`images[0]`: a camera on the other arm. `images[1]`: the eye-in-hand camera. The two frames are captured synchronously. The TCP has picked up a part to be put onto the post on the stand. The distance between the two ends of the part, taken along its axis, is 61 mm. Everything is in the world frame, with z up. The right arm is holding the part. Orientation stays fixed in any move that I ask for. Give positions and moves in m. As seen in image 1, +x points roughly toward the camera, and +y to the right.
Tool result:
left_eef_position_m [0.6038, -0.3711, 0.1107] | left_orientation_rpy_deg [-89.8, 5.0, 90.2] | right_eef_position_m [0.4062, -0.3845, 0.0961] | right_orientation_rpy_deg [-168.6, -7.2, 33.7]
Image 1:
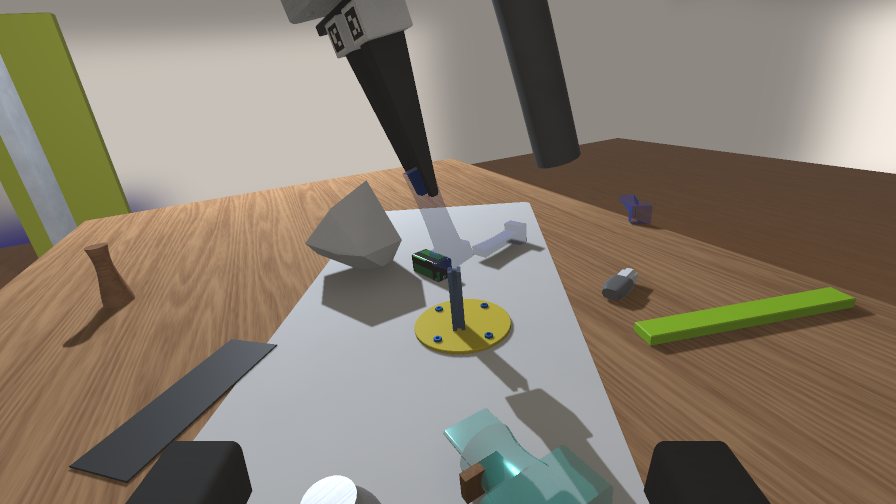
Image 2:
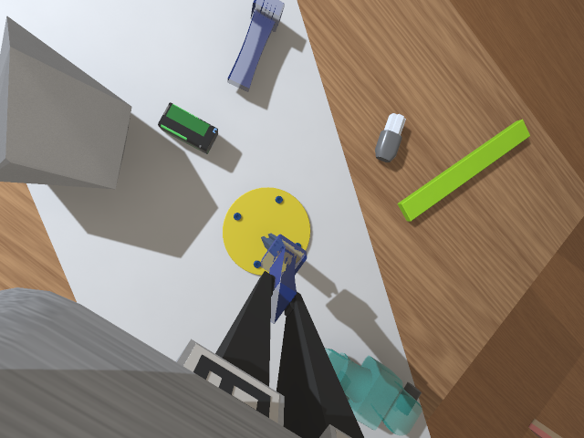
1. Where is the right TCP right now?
[0.4062, -0.3845, 0.0961]

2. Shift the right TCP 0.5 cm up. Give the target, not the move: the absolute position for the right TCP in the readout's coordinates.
[0.4062, -0.3845, 0.1011]
